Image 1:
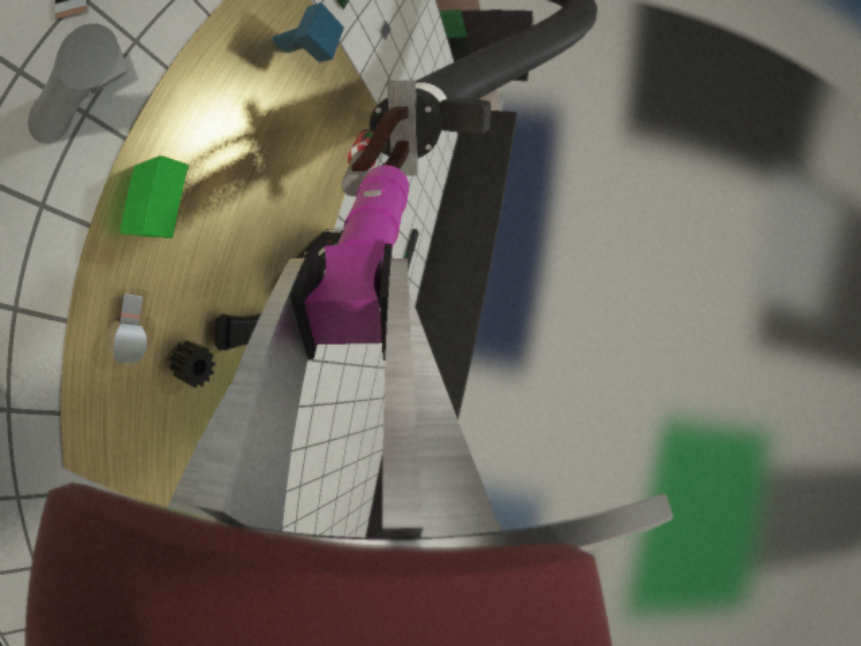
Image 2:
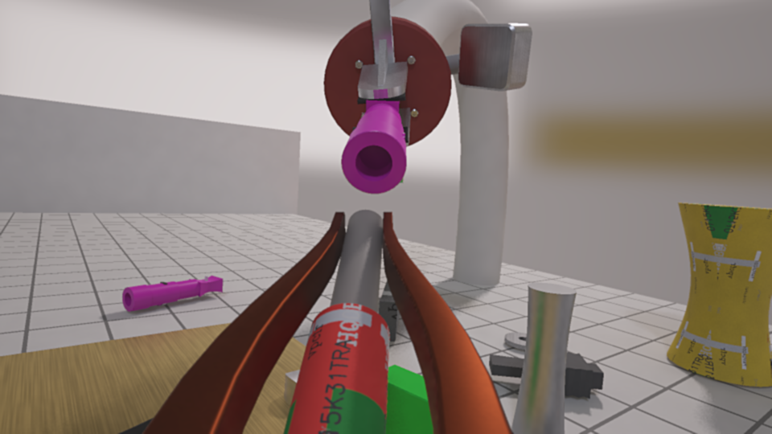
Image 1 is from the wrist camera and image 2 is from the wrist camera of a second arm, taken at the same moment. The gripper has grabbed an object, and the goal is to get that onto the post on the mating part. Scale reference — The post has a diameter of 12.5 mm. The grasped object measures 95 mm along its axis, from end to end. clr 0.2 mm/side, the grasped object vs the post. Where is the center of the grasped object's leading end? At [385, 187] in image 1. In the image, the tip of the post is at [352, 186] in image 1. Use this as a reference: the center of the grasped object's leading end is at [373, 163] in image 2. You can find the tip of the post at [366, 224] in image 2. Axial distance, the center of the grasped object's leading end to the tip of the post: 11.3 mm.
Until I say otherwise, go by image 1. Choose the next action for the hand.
Swing the object's back end 5 deg to the right, pivoting on its leading end. Shift the object 16.5 mm to the left and 7.0 mm away from the viewer. Then push it straight on.
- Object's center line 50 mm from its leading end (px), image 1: [368, 237]
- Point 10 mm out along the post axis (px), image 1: [350, 193]
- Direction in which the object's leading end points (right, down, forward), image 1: [-0.01, -0.69, 0.72]
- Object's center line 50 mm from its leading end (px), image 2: [380, 131]
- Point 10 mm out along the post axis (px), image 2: [368, 210]
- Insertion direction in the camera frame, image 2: [-0.04, 0.49, -0.87]
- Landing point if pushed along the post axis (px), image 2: [371, 176]
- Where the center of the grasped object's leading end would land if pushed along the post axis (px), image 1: [386, 179]
